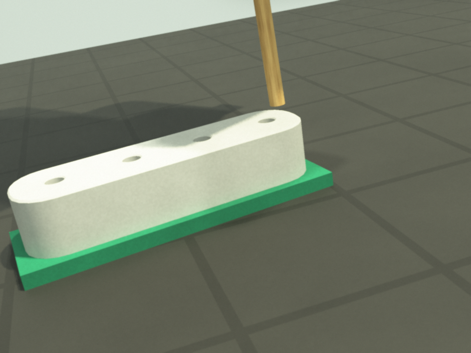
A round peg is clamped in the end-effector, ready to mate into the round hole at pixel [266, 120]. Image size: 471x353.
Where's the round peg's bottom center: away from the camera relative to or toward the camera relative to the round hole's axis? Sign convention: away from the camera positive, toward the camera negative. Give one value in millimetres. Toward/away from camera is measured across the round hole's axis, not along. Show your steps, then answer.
Bottom at (277, 104), round hole at (266, 120)
Gap along the axis ≈ 0.3 mm
Pushed straight in, it lands at (277, 105)
Its miss has a component of 13.2 px away from the camera
Scale that way ≈ 0.79 px/mm
Offset = 13.2 / 0.79 = 16.7 mm
Final answer: 16.7
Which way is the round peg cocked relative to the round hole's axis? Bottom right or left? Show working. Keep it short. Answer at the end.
Bottom at (277, 104)
30 mm back along its center line: (264, 22)
If it were straight, that would be at (267, 22)
The difference has a component of 2.6 px left
At about 2.86 px/mm, that's 2.6 / 2.86 = 0.9 mm
Its back end leans asin(0.9 / 30) = 2° that way, so its bottom points right
Final answer: right
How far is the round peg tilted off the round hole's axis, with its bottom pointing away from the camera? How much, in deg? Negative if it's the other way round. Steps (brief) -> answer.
If it were straight, the round peg would be seen about 74° from end-on
It's seen about 76° from end-on
Its back end leans 76 - 74 = 2° away from the camera, so its bottom points toward the camera
Final answer: -2
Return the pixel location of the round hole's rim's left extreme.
(257, 121)
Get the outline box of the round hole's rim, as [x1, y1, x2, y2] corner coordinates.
[257, 117, 274, 122]
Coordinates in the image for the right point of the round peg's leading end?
(285, 103)
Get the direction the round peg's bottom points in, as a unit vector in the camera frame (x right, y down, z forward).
[0.17, 0.92, 0.34]
